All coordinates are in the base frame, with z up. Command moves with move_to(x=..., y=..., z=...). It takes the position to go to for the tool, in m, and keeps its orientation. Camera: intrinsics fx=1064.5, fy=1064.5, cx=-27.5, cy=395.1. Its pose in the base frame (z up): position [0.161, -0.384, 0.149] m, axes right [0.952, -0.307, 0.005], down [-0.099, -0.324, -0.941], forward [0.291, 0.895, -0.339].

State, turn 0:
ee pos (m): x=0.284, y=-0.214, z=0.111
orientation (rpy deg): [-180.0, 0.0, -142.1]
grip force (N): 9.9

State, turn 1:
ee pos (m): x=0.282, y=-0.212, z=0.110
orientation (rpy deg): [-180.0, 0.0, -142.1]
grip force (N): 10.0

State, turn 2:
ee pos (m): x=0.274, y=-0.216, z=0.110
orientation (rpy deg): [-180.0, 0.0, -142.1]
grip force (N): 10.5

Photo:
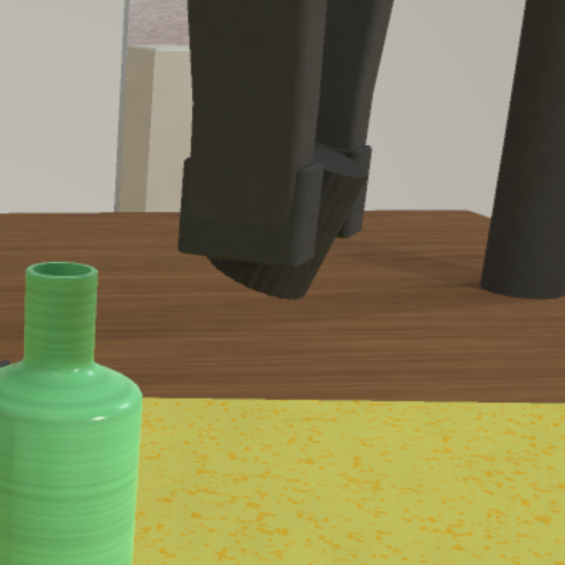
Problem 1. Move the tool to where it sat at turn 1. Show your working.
Now at x=0.274, y=-0.216, z=0.110
Move by x=0.008, y=0.004, z=0.000
x: 0.274 + 0.008 = 0.282
y: -0.216 + 0.004 = -0.212
z: 0.110 + 0.000 = 0.110
Answer: move_to(x=0.282, y=-0.212, z=0.110)

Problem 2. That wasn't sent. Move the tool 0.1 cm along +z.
move_to(x=0.274, y=-0.216, z=0.111)

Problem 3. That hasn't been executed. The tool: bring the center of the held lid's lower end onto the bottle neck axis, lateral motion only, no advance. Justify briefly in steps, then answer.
Now at x=0.274, y=-0.216, z=0.110
Move by x=-0.026, y=0.032, z=0.000
x: 0.274 - 0.026 = 0.248
y: -0.216 + 0.032 = -0.184
z: 0.110 + 0.000 = 0.110
Answer: move_to(x=0.248, y=-0.184, z=0.110)
